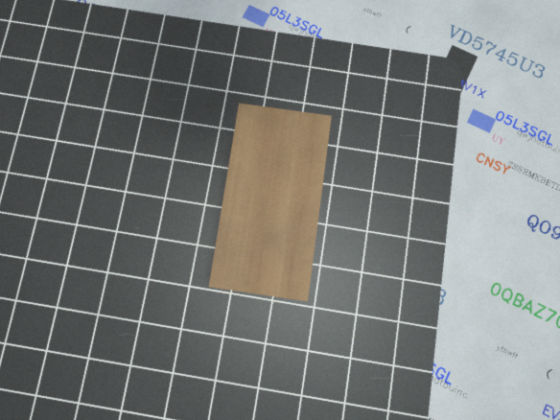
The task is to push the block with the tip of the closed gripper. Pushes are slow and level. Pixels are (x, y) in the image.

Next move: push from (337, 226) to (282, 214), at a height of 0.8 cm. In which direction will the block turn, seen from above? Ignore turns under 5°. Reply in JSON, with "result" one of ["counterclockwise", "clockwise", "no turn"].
{"result": "no turn"}
